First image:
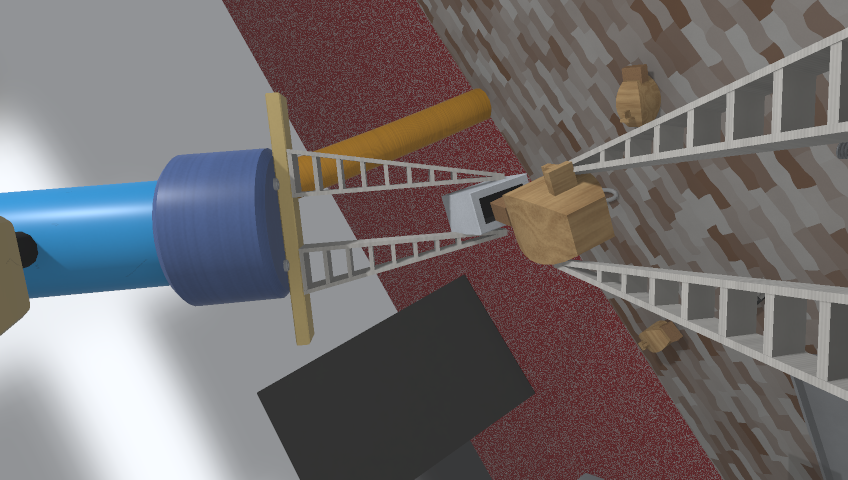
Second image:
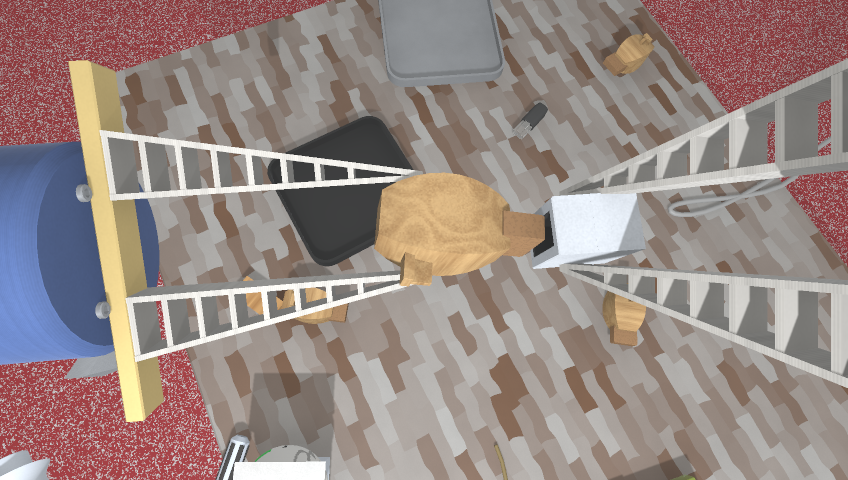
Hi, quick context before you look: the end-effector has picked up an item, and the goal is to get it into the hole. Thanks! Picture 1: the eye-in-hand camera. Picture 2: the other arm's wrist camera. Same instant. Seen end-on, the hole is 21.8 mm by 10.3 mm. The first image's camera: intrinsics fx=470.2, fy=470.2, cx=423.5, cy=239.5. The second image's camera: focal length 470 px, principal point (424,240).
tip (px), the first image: (511,201)
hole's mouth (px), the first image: (504,203)
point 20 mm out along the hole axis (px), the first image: (533,201)
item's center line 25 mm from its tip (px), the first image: (545,211)
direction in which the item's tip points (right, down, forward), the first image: [-0.31, -0.22, 0.92]
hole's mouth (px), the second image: (541,235)
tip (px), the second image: (532,237)
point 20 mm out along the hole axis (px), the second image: (480,240)
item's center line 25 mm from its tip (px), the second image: (459,229)
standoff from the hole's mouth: 2.1 mm
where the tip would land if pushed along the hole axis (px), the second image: (539,236)
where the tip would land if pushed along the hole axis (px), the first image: (509,201)

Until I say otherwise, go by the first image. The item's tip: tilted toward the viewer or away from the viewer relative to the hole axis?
away

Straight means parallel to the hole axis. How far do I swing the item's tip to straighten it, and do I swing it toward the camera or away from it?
6°, toward the camera

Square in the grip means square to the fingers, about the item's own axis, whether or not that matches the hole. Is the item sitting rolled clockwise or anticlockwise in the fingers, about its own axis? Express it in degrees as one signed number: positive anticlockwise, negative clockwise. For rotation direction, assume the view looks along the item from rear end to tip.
26

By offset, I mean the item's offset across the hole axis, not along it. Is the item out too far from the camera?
Yes

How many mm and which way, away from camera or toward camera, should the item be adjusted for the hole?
2.3 mm toward the camera.

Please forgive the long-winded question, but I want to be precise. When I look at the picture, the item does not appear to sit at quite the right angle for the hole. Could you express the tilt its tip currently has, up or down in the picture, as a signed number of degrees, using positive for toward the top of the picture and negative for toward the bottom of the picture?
+10°

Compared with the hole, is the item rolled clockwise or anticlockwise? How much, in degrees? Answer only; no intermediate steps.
7° anticlockwise
